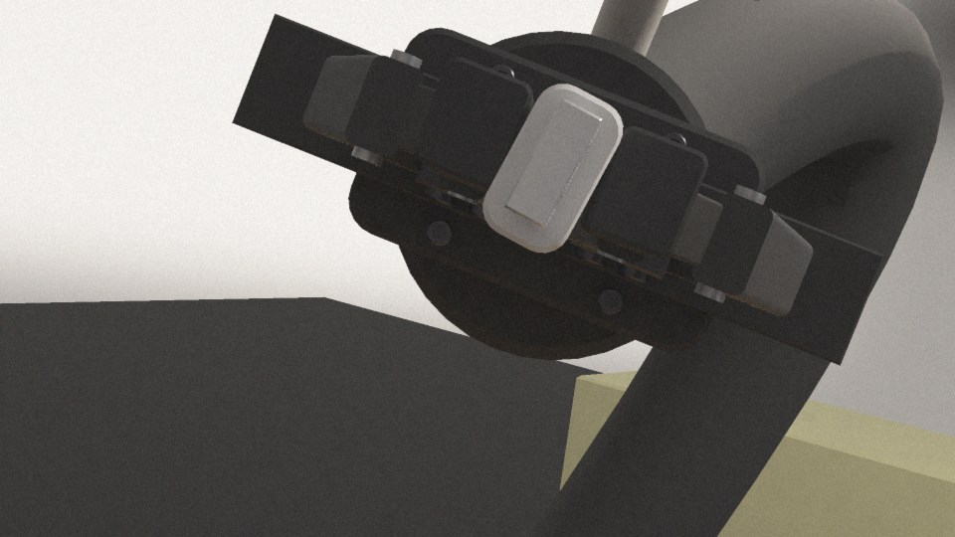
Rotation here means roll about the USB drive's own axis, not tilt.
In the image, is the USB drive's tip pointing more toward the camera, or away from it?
toward

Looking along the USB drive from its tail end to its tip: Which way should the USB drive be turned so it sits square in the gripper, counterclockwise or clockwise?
clockwise
